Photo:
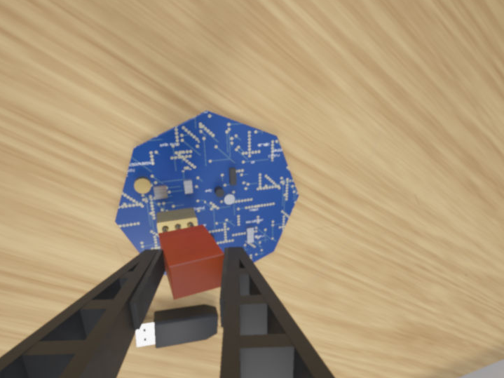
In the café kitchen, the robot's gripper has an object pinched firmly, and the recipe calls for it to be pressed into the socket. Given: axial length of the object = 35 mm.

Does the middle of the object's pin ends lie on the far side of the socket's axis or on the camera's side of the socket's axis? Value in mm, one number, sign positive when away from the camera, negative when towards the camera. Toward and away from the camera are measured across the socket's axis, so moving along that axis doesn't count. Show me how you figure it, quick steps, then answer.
Tip at (178, 232), socket at (178, 232)
Gap along the axis ≈ 6.6 mm
Pushed straight in, it lands at (176, 225)
Its miss has a component of 7.2 px towards the camera
Scale that way ≈ 2.12 px/mm
Offset = 7.2 / 2.12 = 3.4 mm
Answer: -3.4
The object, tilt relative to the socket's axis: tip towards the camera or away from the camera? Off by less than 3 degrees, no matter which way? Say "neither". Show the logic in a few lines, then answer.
Tip at (178, 232)
30 mm back along its center line: (195, 269)
If it were straight, that would be at (187, 279)
The difference has a component of 7.2 px towards the camera
At about 2.65 px/mm, that's 7.2 / 2.65 = 2.7 mm
Its back end leans asin(2.7 / 30) = 5° that way, so its tip points away from the camera
Answer: Away
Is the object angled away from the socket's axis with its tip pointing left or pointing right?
Left
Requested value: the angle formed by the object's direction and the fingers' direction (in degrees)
21 degrees
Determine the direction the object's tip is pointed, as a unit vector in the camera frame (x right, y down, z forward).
[-0.37, -0.29, 0.88]
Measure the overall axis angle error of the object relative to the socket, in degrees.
8 degrees
